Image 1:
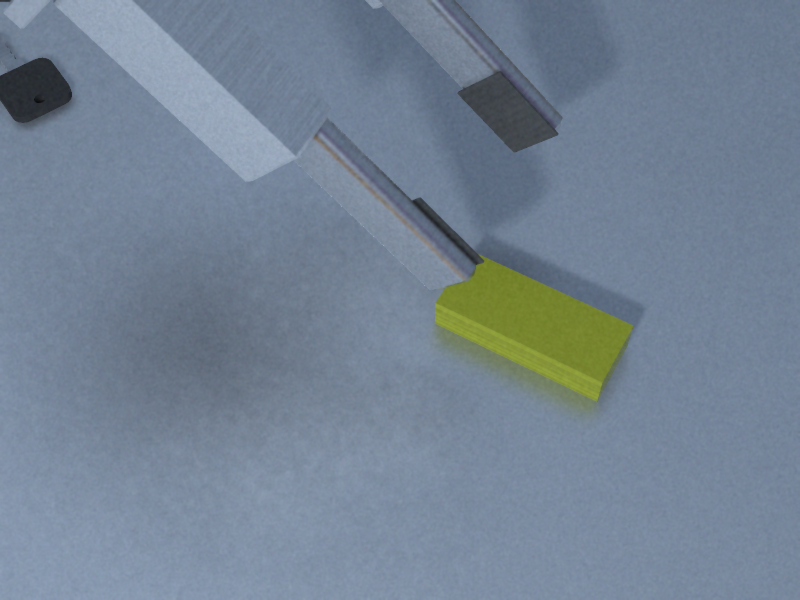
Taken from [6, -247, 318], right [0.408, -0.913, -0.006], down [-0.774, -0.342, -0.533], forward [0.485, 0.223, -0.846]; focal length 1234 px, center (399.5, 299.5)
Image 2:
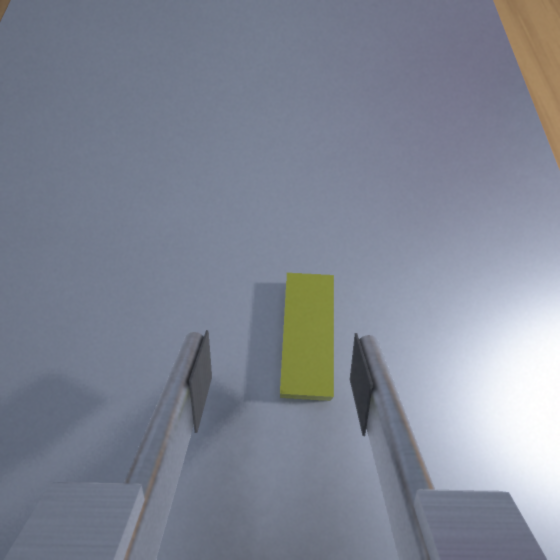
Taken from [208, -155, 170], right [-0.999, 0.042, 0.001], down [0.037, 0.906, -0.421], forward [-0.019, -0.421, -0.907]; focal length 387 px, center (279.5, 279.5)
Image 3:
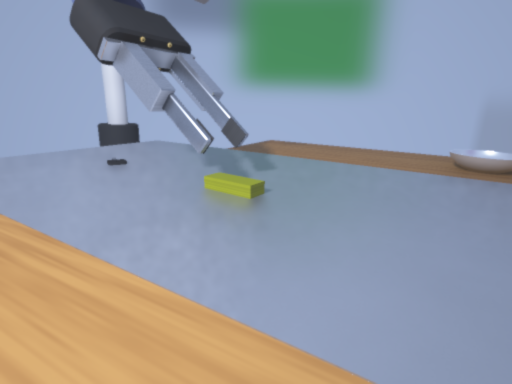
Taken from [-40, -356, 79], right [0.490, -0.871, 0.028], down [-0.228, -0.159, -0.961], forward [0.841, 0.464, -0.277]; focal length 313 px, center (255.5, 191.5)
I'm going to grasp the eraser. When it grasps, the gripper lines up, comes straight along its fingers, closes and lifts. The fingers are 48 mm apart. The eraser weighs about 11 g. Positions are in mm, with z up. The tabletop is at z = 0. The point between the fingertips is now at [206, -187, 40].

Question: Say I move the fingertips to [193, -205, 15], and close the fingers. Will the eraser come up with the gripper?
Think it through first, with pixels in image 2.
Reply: Open fingertips: [250, 325] and [365, 327]
Their height above the table: 15 mm
Way in: clear.
The fingers overlap it by 7 mm from their tips.
Width at the pads: 21 mm
Once gripped, the pads press on it head-on.
Weight: about 11 g
Center of mass: [307, 334]
The pads can hold that.
Answer: Yes.
